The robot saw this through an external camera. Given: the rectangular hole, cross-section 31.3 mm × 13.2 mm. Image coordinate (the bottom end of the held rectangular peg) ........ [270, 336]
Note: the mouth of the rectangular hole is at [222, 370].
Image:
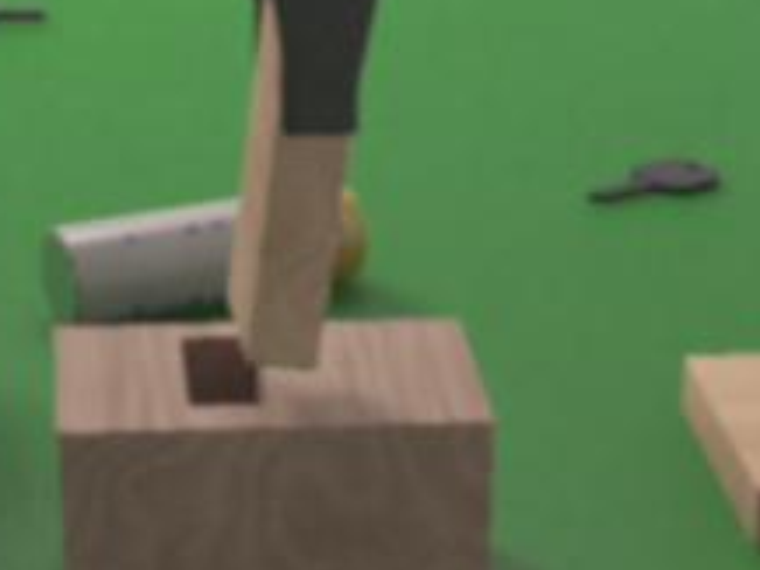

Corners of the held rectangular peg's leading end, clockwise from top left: [230, 302], [291, 308], [312, 372], [249, 366]
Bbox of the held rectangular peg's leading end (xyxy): [230, 302, 312, 372]
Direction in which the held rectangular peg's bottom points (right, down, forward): [-0.17, 0.85, 0.50]
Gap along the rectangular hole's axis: 10 mm
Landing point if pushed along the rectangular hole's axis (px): [271, 392]
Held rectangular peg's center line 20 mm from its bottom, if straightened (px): [269, 219]

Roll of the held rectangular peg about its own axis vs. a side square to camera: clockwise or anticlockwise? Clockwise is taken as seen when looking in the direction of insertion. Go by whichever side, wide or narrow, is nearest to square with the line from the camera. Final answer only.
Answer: Anticlockwise

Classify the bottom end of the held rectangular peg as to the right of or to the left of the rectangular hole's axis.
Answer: Right

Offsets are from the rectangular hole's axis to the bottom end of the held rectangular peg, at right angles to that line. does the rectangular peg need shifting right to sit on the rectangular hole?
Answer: no

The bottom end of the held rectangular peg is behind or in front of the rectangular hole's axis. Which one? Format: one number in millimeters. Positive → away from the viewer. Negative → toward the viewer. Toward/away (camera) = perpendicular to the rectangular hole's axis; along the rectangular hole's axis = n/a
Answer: -10

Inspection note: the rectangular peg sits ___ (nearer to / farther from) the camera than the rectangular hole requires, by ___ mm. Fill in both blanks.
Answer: Nearer to, 10 mm

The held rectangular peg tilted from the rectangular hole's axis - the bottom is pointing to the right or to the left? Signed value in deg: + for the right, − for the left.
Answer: -8

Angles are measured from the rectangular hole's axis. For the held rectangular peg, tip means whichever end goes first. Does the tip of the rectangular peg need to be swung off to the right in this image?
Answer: Yes.
